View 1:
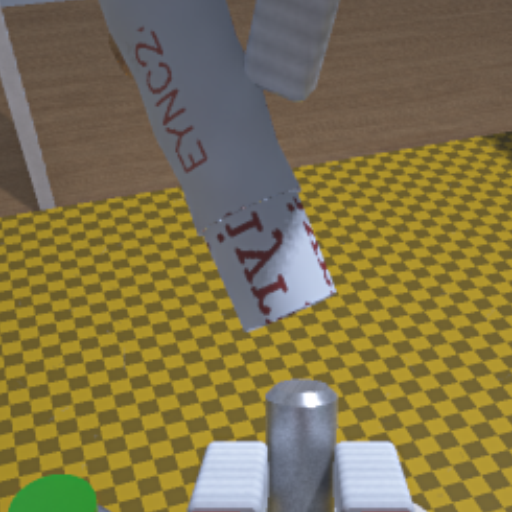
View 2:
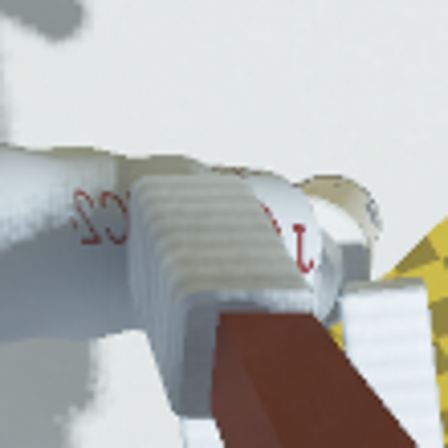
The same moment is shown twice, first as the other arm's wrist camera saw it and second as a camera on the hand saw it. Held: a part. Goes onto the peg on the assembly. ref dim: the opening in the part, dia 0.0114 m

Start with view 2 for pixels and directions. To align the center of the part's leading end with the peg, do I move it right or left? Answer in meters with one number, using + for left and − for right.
-0.0024
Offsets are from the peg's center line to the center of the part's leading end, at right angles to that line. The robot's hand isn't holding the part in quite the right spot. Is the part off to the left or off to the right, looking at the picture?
It's off to the left.
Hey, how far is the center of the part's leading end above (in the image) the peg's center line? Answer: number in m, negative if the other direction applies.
0.0050
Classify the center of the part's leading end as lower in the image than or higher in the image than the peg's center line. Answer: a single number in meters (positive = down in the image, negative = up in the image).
-0.0050
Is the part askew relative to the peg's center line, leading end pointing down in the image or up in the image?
Down
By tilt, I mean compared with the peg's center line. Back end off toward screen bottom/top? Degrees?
Toward screen top, 3.7°
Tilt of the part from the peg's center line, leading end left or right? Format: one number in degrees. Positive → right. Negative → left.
23.8
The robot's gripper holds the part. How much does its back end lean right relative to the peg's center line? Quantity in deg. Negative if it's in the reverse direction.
-23.8
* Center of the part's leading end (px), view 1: (290, 313)
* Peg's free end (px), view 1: (301, 386)
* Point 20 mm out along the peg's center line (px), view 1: (302, 242)
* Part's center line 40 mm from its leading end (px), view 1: (174, 30)
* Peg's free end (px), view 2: (283, 285)
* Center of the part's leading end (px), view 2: (252, 244)
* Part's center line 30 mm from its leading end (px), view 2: (67, 243)
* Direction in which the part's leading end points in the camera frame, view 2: [0.68, 0.00, 0.73]
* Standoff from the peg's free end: 0.0096 m
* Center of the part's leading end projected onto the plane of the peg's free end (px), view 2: (261, 236)
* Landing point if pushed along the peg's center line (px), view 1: (290, 376)
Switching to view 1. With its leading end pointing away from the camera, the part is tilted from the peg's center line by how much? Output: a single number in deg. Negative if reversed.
-7.4
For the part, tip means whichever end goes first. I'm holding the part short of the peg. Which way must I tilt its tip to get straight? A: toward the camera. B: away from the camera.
B
